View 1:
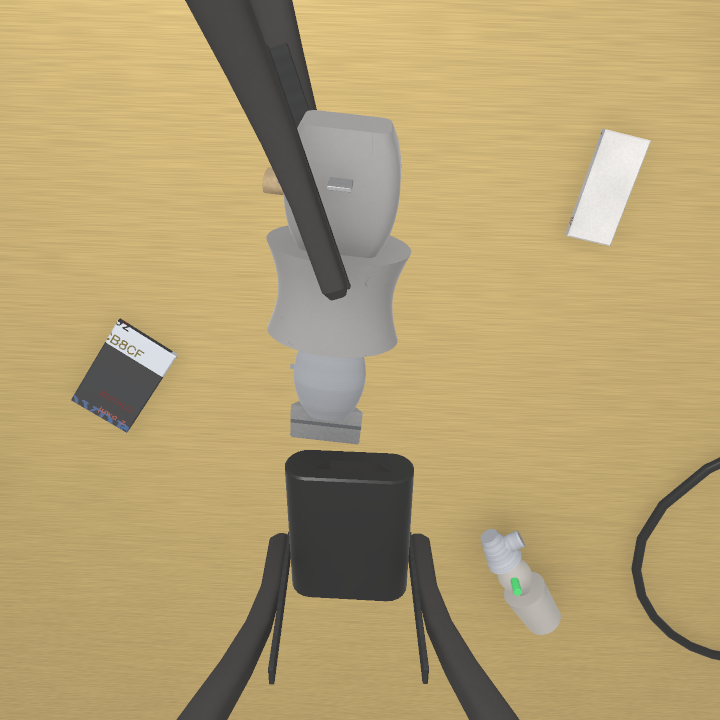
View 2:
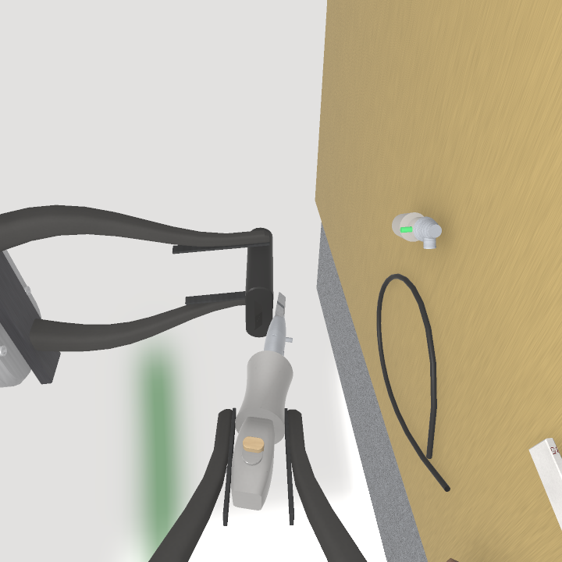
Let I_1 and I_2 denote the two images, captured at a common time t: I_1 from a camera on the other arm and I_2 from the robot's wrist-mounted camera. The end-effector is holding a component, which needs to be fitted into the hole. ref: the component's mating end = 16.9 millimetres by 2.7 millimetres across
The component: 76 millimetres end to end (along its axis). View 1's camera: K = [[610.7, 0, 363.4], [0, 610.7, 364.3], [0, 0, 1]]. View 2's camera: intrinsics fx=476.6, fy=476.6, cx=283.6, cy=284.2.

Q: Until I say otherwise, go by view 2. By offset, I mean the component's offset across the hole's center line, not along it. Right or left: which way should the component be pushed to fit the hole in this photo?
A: It should be pushed to the left.

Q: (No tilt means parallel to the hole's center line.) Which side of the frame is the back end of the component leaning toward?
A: Left

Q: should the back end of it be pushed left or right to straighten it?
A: right

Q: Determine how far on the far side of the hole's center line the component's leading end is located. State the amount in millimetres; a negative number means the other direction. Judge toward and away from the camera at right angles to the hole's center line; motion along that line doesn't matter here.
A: -7.3

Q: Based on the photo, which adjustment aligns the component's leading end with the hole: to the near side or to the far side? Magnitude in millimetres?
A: Far side, 7.3 mm

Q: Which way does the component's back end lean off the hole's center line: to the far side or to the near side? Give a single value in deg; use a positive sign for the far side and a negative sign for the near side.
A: 4.9

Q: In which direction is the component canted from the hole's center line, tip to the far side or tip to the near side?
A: Near side
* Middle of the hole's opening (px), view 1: (353, 465)
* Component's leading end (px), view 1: (325, 437)
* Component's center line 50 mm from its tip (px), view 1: (338, 256)
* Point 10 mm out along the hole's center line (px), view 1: (353, 430)
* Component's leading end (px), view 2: (281, 305)
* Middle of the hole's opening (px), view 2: (258, 315)
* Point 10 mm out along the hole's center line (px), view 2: (258, 334)
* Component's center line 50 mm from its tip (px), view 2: (261, 420)
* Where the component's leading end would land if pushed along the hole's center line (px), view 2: (281, 303)
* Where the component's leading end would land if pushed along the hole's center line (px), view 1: (325, 440)

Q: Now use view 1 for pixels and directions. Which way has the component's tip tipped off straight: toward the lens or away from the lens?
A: Away from the lens, by 9.4°.

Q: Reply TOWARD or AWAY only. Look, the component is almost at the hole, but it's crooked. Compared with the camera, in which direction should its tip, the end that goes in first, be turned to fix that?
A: TOWARD
